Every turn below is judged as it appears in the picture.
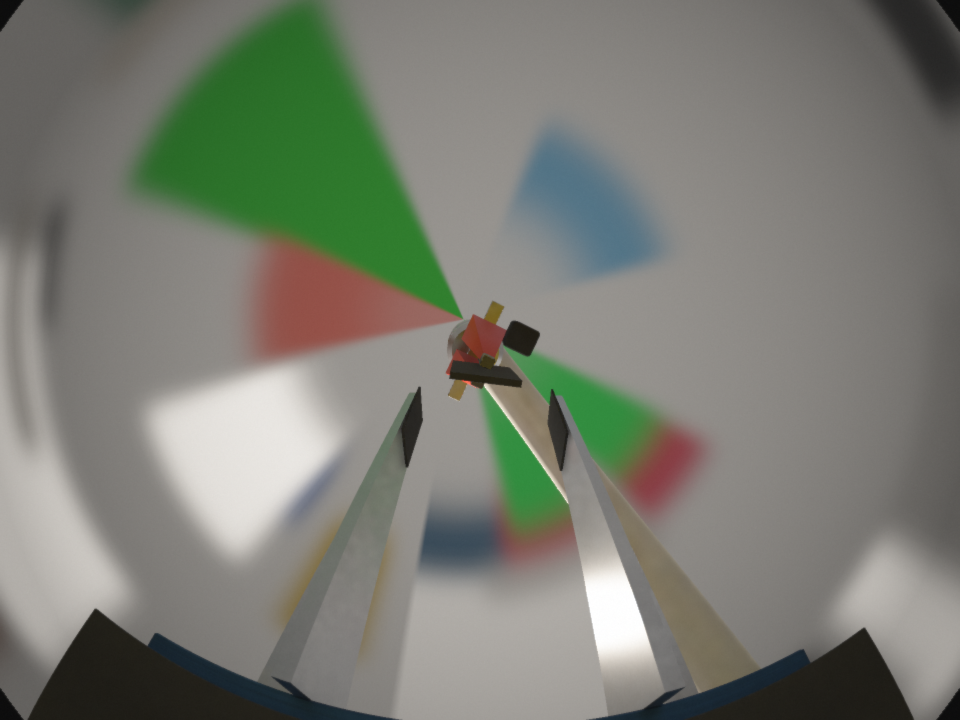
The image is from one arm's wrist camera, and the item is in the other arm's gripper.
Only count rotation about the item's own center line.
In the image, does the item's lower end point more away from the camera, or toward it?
toward
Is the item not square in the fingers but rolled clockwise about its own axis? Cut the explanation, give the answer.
no
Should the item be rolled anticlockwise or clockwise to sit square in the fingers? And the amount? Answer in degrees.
clockwise, 17.6°
